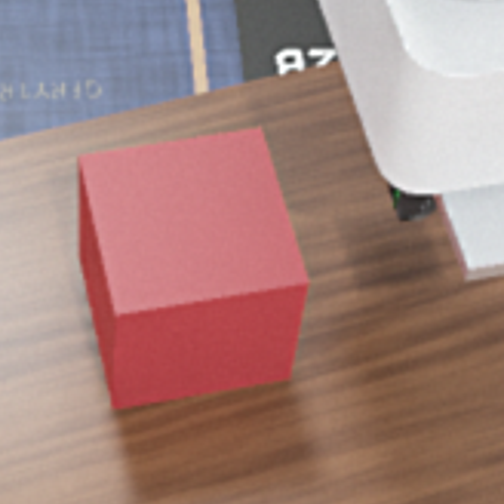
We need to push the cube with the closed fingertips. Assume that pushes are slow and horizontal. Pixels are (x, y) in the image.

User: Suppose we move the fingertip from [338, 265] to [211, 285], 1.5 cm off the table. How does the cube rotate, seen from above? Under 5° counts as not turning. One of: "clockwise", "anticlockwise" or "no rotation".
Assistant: no rotation
